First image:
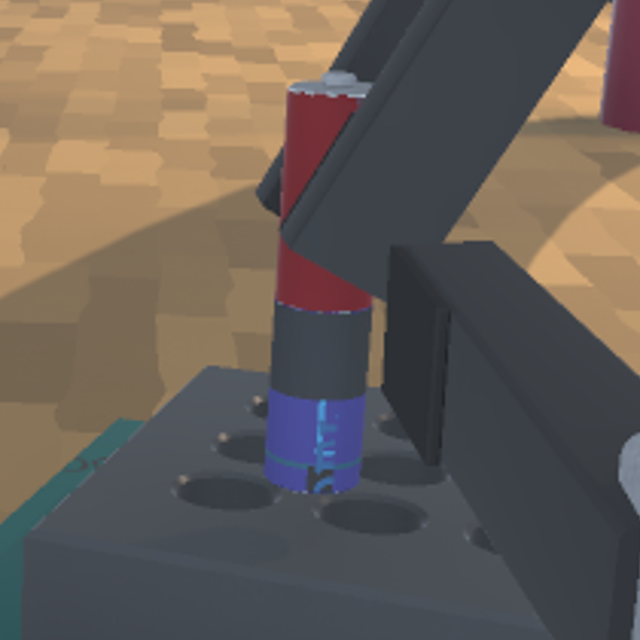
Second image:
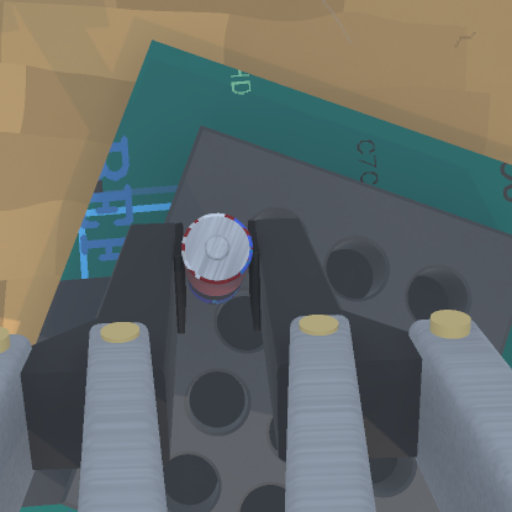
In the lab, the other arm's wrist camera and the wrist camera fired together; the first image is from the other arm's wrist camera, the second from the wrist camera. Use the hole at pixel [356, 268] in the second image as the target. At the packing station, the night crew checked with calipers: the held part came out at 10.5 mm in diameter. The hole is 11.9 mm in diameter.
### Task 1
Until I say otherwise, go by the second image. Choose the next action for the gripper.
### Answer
Shift the held part 28.3 mm right and 2.3 mm up in the image. Then push it straight in.
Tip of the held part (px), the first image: [311, 479]
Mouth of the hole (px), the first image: [262, 446]
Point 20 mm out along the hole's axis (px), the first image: [272, 294]
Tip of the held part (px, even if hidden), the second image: [214, 277]
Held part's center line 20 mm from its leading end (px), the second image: [215, 266]
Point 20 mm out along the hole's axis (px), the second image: [373, 256]
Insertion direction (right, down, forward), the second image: [0.01, 0.12, 0.99]
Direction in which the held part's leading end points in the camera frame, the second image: [0.00, 0.12, 0.99]
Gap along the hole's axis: 6.2 mm
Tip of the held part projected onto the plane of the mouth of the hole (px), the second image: [214, 280]
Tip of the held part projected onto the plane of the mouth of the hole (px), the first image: [307, 531]
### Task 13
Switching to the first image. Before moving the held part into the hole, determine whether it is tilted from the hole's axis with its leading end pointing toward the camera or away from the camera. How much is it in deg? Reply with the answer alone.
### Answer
0°
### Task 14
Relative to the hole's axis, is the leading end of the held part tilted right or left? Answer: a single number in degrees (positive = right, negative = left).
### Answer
0
